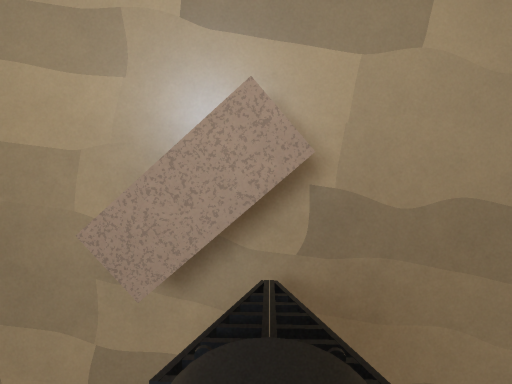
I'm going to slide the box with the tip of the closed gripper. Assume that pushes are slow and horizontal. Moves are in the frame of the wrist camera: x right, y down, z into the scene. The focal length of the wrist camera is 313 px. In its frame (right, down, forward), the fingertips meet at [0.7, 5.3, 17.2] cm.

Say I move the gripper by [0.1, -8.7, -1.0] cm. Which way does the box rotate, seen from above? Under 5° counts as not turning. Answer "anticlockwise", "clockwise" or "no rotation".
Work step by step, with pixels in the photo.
The push goes from [269, 288] to [271, 127].
In the photo, it goes mostly up.
The center of mass is at [201, 190]. Projected to the push's height, it's at [196, 192].
The push's line passes right of the center of mass.
Pushing up, right of the center of mass, turns it counterclockwise.
Answer: anticlockwise

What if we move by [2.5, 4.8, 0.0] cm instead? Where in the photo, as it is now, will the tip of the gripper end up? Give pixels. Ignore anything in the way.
[314, 375]

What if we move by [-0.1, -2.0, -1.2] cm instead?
[268, 256]
